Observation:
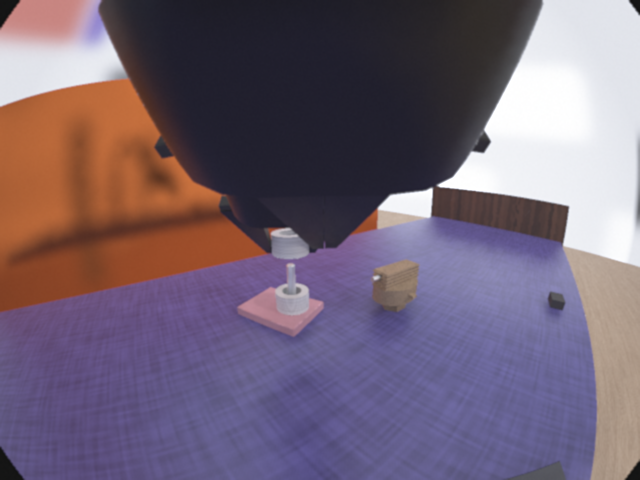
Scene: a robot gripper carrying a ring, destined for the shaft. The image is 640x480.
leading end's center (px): [290, 252]
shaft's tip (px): [290, 264]
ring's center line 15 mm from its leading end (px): [290, 237]
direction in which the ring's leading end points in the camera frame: [0.00, 0.97, 0.26]
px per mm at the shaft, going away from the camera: 0.4
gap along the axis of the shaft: 15.2 mm
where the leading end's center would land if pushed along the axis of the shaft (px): [291, 267]
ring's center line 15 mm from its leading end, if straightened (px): [290, 237]
